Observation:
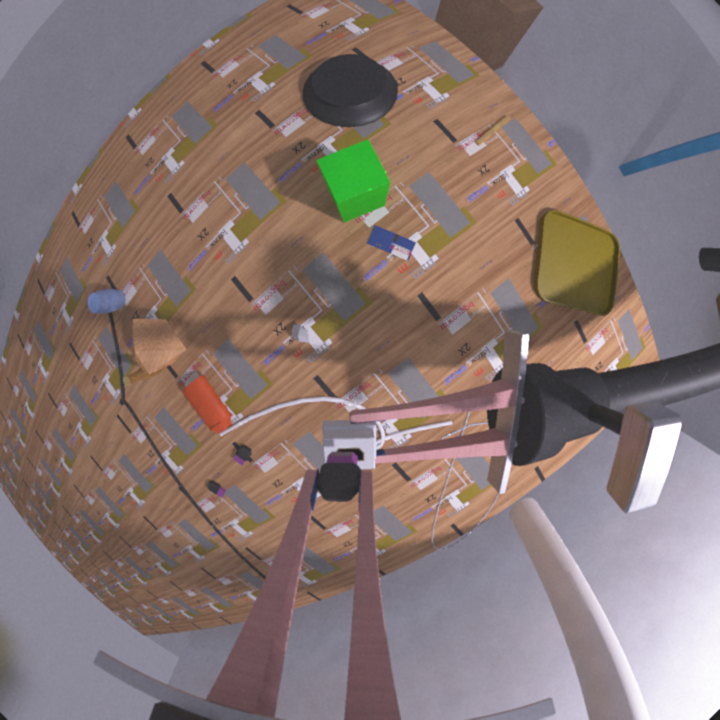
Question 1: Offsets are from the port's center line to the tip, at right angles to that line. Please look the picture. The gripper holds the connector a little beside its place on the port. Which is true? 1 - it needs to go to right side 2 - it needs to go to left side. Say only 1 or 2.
1
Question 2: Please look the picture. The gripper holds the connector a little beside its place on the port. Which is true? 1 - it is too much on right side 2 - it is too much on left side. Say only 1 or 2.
2
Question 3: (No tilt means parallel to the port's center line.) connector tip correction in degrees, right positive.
-2
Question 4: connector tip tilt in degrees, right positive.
2
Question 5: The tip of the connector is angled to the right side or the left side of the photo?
It is angled to the right side.
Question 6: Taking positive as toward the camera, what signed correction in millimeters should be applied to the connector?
-5.9 mm
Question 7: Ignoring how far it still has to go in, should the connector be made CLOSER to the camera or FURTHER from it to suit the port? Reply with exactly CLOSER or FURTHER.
FURTHER
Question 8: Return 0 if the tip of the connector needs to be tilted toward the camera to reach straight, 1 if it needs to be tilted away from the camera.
1
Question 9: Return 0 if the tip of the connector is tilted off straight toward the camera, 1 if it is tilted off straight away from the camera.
0
